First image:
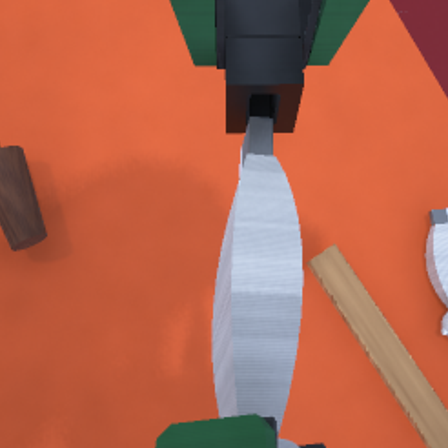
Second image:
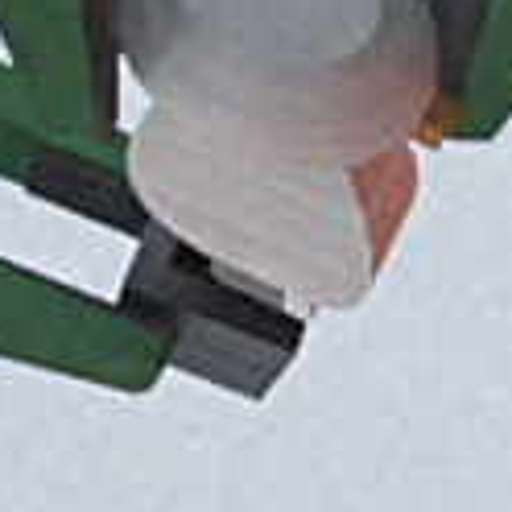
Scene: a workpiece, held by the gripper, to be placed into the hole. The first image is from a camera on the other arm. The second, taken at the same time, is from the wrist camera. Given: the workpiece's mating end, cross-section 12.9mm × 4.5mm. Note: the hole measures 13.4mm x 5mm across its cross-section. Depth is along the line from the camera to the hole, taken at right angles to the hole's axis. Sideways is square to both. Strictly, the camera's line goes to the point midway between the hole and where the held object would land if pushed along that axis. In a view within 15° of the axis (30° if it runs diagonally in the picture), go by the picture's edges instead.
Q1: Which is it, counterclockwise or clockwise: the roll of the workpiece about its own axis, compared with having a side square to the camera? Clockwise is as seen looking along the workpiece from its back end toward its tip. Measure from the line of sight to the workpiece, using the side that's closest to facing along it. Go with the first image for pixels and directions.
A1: clockwise
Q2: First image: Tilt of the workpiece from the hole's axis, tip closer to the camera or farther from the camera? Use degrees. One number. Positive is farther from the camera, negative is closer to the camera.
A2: +11
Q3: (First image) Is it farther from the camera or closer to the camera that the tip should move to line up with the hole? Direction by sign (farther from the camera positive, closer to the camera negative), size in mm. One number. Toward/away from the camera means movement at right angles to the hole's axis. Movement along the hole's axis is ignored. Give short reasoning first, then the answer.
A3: The first image: tip at (256, 134), hole at (262, 110)
The second image: tip at (270, 284), hole at (229, 268)
Let g be the gap along the axis, d the offset away from the first image's camera, and s the offset to the right in the first image
s ≈ -1.4 mm
In the first image it looks 4.6 mm out along the axis: 0.91 g + 0.41 d = 4.6
In the second image it looks 5.1 mm across the axis (right is positive): 0.99 d - 0.17 s = 5.1
Solving: g = 2.8 mm, d = 4.9 mm
Final answer: -4.9
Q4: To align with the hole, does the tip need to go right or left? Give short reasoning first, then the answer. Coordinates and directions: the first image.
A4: Tip at (256, 134), hole at (262, 110)
Gap along the axis ≈ 2.8 mm
Pushed straight in, it lands at (255, 121)
Its miss has a component of 7.1 px left
Scale that way ≈ 5.2 px/mm
Offset = 7.1 / 5.2 = 1.4 mm
Final answer: right
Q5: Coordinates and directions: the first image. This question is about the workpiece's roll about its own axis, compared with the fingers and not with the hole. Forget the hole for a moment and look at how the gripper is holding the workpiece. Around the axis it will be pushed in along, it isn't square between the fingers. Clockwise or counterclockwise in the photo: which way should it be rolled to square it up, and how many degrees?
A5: counterclockwise, 27 degrees
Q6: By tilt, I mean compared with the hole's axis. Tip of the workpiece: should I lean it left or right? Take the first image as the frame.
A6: Left.
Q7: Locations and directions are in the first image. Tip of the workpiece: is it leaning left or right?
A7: Right.
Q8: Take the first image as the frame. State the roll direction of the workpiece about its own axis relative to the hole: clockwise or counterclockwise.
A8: clockwise
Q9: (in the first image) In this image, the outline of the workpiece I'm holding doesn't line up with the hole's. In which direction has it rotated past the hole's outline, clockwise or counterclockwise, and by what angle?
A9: Clockwise, 7°.
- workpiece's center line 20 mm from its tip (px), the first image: (254, 230)
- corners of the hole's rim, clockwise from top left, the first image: (250, 95), (277, 95), (273, 124), (248, 124)
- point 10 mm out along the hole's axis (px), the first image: (264, 160)
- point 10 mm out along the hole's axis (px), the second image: (244, 240)
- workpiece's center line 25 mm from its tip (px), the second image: (272, 204)
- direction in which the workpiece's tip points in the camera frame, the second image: [-0.03, 0.40, 0.92]
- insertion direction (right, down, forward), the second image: [-0.22, 0.38, 0.90]
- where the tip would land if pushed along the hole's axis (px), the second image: (265, 292)
